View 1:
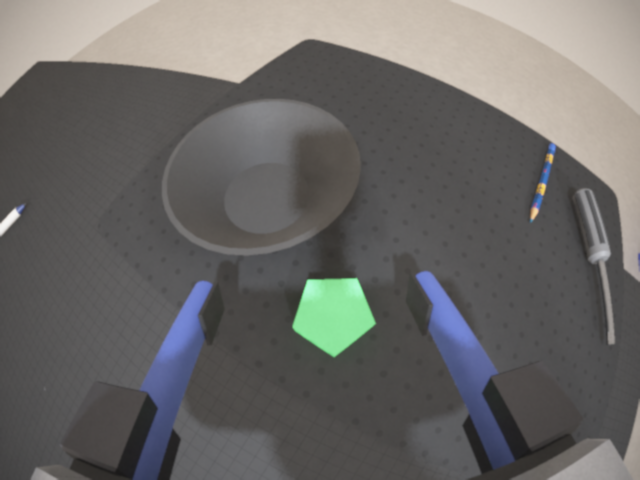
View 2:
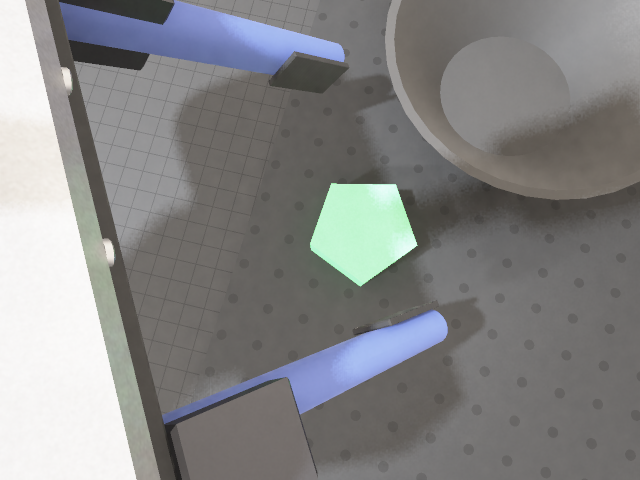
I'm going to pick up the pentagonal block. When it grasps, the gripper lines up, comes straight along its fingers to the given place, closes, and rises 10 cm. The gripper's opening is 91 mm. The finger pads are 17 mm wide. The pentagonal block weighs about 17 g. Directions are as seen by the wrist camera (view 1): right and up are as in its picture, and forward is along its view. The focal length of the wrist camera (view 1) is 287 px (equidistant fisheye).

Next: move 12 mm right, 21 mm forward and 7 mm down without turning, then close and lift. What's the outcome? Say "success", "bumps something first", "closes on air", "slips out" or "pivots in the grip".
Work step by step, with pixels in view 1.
Open fingertips: (254, 301) and (415, 292)
Their height above the table: 12 mm
Way in: clear.
The fingers overlap it by 16 mm from their tips.
Width at the pads: 43 mm
Once gripped, the pads press on it head-on.
Weight: about 17 g
Center of mass: (333, 315)
The pads can hold that.
Answer: success

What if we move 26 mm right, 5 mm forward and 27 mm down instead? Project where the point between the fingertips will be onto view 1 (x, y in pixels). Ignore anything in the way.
(366, 341)

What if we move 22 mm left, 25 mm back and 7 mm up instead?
(257, 286)

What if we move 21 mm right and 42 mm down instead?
(356, 372)

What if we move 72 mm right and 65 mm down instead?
(443, 399)
